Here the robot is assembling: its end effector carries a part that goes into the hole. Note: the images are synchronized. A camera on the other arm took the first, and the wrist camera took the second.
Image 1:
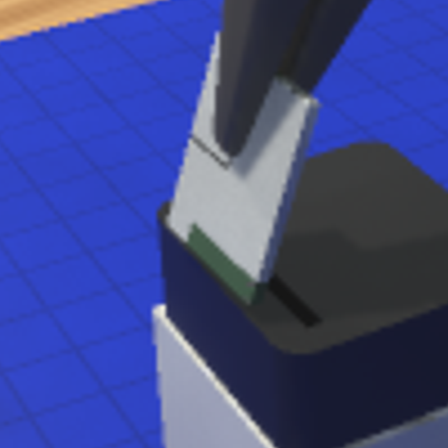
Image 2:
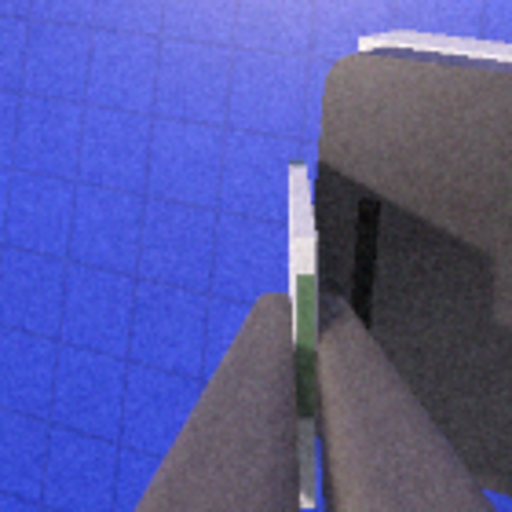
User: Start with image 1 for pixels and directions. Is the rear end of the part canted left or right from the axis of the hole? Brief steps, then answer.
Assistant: Leading end at (212, 264)
20 mm back along its center line: (246, 143)
If it were straight, that would be at (204, 147)
The difference has a component of 41.8 px right
At about 7.02 px/mm, that's 41.8 / 7.02 = 6.0 mm
Its rear end leans asin(6.0 / 20) = 17° that way, so its leading end points left
So: right

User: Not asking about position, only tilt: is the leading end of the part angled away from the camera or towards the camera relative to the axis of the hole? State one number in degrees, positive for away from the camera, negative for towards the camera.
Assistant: -7

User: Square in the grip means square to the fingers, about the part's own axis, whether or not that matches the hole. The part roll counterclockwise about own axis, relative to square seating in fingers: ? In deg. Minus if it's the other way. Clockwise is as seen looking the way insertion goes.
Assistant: 0

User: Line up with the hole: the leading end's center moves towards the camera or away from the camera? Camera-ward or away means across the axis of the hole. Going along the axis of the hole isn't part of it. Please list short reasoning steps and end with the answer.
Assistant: Image 1: leading end at (212, 264), hole at (274, 284)
Image 2: leading end at (297, 255), hole at (361, 299)
Let g be the gap along the axis, d the offset away from image 1's camera, and s the offset to the right in image 1
s ≈ -9.0 mm
In image 1 it looks 3.3 mm out along the axis: 0.82 g + 0.57 d + 0.01 s = 3.3
In image 2 it looks 1.5 mm out along the axis: 0.36 g - 0.93 d - 0.11 s = 1.5
Solving: g = 3.6 mm, d = 0.8 mm
So: towards

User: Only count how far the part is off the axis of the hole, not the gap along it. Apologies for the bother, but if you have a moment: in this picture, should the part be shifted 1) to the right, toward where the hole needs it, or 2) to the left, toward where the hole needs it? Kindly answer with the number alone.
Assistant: 1

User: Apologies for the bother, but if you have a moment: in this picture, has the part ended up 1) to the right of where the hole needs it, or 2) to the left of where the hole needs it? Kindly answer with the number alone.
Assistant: 2
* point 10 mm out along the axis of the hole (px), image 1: (272, 227)
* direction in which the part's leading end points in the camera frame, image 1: [-0.21, 0.93, 0.31]
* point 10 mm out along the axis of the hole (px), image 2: (342, 325)
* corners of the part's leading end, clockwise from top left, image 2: (288, 157), (305, 158), (305, 355), (288, 355)
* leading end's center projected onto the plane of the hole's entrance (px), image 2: (305, 248)
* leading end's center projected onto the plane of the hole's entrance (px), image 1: (213, 284)

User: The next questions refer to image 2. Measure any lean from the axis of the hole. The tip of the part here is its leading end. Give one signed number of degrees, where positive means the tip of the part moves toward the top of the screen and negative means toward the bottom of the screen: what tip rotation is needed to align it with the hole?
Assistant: -4

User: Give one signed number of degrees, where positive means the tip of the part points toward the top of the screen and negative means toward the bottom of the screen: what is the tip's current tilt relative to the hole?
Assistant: 4
